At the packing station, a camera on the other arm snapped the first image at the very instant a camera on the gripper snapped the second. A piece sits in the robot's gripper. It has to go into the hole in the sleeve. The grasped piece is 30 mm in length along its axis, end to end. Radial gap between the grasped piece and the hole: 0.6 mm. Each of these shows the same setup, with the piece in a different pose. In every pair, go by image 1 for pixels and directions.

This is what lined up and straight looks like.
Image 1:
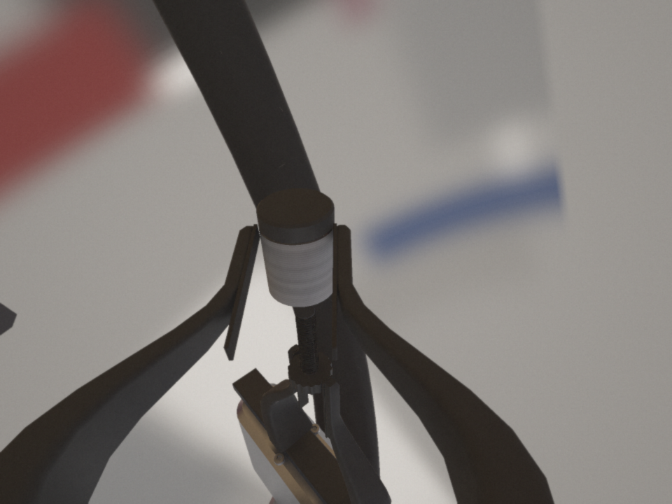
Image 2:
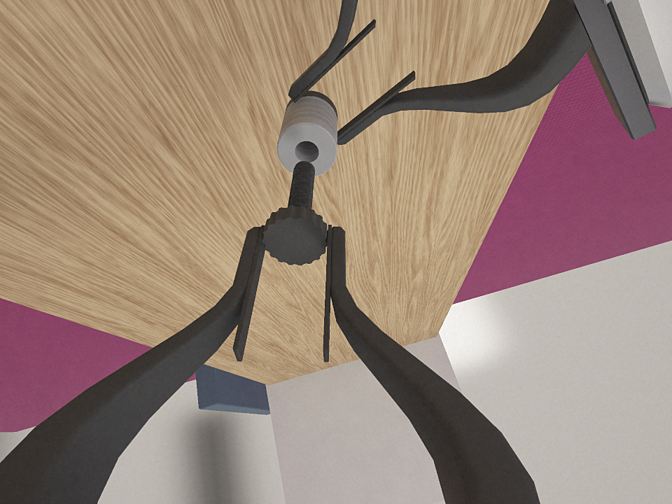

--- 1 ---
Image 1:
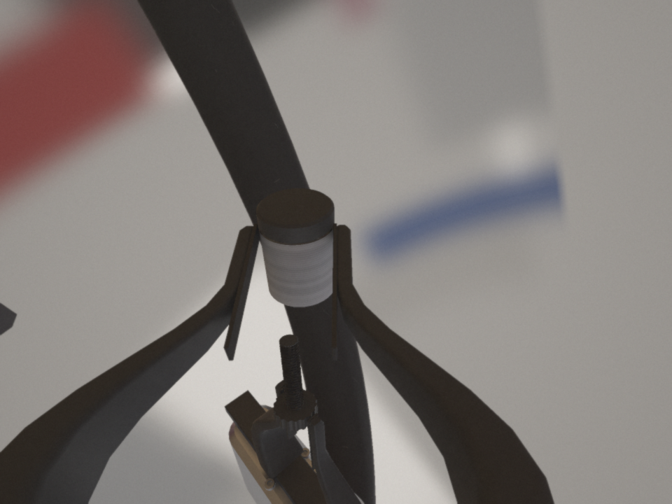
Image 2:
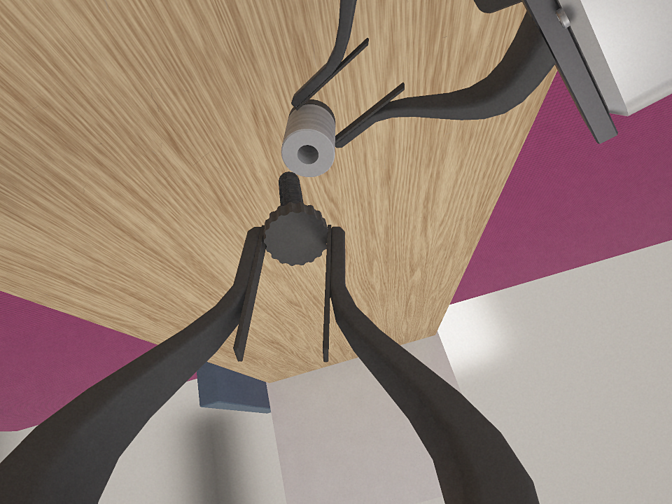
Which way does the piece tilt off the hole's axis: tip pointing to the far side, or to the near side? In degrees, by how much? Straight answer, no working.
12° to the far side
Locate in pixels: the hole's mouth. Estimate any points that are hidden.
(302, 284)

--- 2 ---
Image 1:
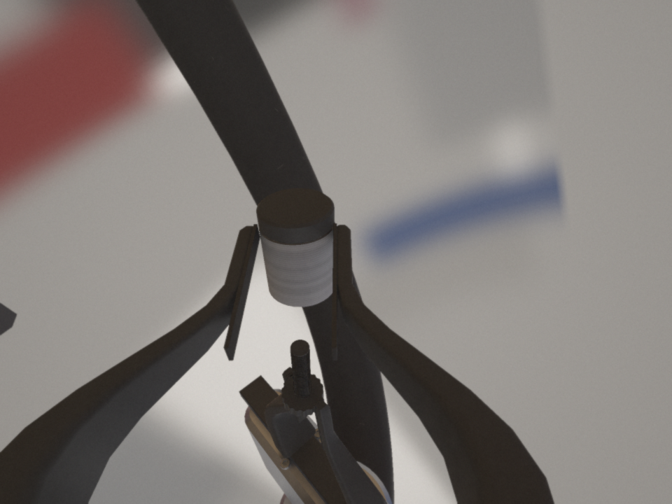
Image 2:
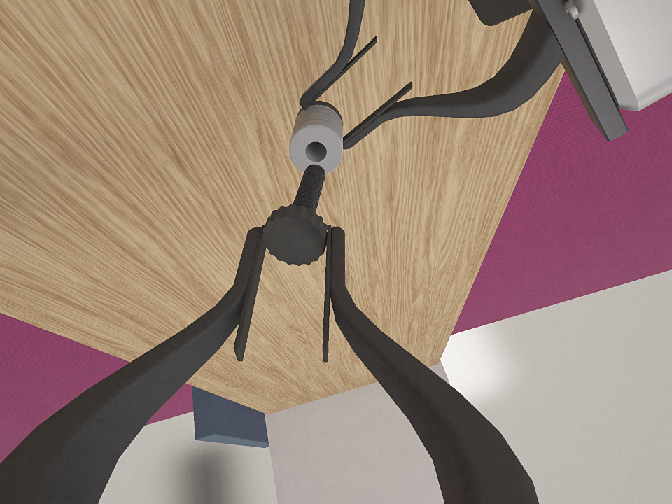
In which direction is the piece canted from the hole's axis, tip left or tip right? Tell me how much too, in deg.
2° right
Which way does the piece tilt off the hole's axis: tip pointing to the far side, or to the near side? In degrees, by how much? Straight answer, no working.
6° to the near side
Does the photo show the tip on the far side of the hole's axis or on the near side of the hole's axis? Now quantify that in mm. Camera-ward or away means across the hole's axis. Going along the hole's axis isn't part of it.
3.0 mm to the near side
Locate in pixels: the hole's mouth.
(302, 284)

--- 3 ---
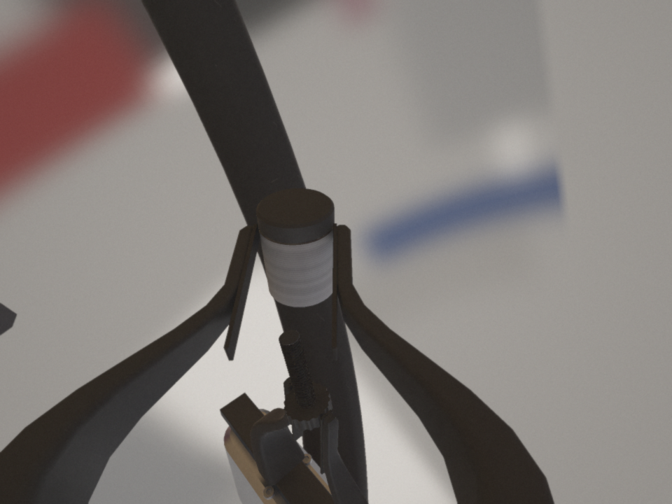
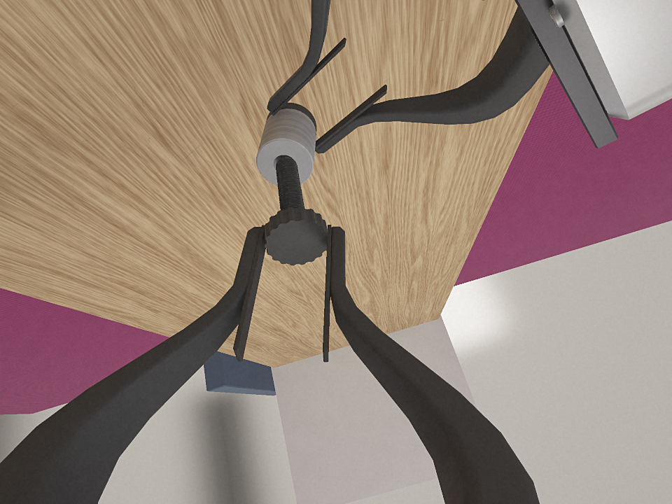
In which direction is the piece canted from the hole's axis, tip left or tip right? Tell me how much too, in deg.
7° left
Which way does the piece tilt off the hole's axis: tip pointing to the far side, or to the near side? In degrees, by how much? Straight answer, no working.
8° to the far side
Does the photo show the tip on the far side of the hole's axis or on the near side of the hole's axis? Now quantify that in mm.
6.5 mm to the near side
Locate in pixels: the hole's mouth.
(302, 284)

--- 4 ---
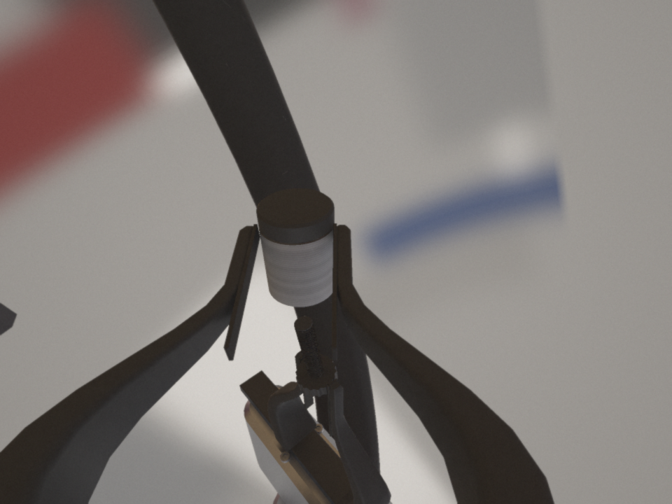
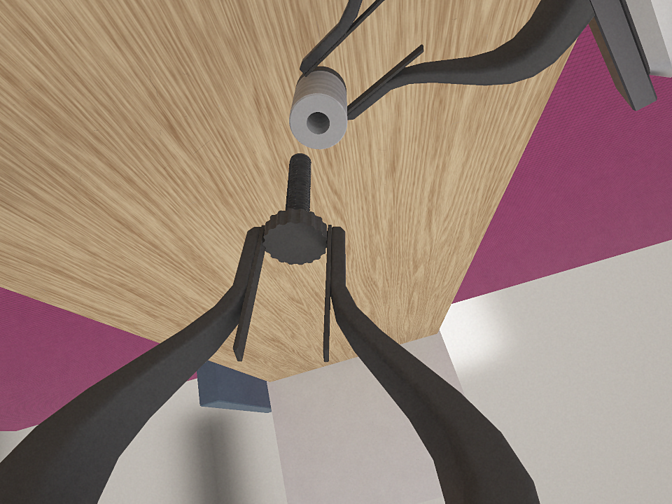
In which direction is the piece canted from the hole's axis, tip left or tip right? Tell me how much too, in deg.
6° left
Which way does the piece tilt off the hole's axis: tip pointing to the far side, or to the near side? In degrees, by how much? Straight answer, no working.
2° to the near side
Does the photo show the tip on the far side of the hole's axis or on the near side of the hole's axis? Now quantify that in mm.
4.3 mm to the far side
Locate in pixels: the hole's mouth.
(302, 284)
